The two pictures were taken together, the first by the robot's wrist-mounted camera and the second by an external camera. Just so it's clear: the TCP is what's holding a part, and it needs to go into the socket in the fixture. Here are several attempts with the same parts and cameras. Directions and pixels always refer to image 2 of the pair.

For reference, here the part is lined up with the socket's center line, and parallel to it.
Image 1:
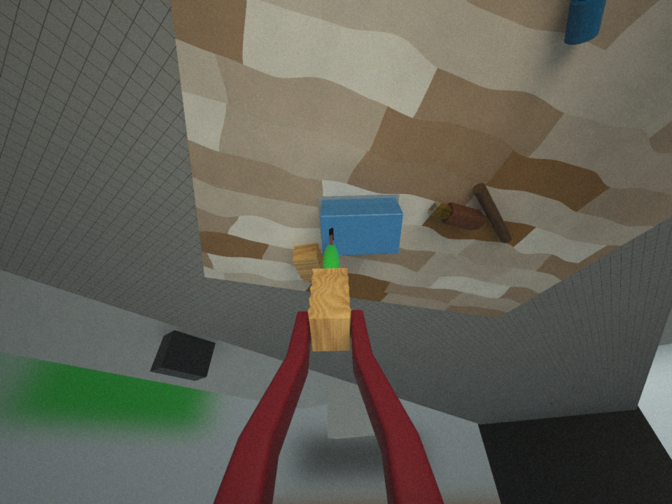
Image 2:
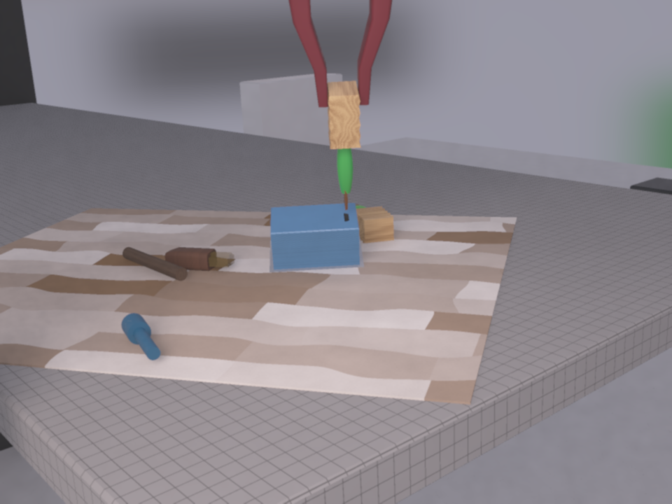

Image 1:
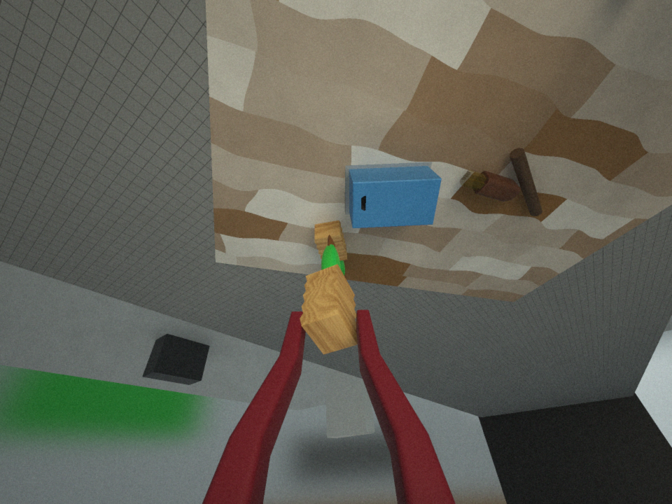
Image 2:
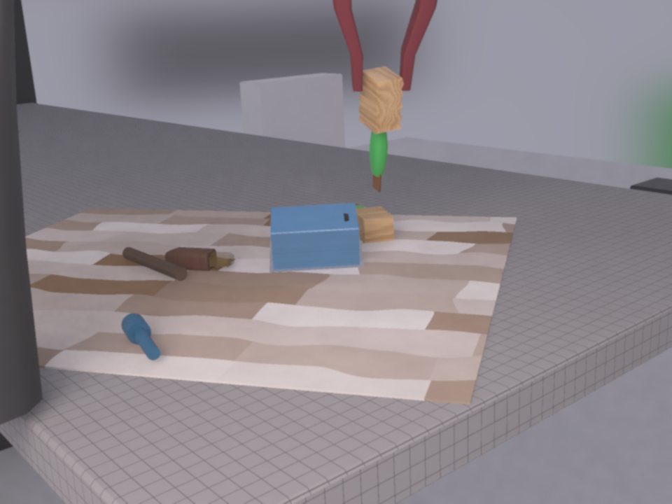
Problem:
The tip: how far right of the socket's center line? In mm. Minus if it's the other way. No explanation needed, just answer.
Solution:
22

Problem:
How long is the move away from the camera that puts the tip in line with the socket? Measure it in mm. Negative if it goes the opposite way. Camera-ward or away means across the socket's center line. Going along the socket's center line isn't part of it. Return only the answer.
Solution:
-27

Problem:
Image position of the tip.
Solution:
[377, 189]

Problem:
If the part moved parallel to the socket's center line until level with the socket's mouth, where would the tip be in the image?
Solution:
[377, 197]

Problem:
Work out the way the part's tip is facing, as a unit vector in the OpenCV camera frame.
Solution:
[0.00, 0.83, 0.56]

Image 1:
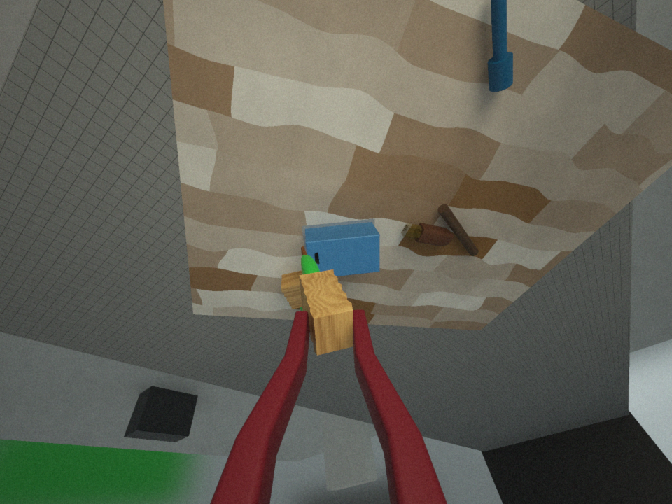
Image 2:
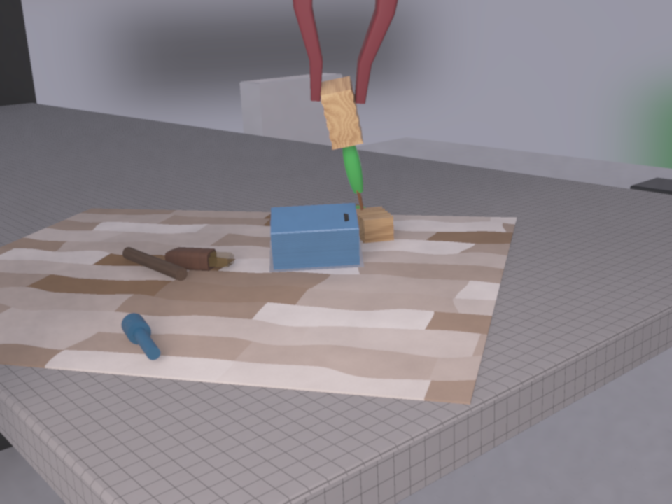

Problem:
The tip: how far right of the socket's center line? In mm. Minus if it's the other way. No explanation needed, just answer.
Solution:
11

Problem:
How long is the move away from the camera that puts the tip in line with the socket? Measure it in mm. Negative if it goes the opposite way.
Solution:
16

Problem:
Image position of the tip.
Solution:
[361, 206]

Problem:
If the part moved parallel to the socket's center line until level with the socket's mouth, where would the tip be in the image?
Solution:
[362, 228]

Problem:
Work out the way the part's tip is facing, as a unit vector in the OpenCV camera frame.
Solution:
[0.20, 0.82, 0.53]
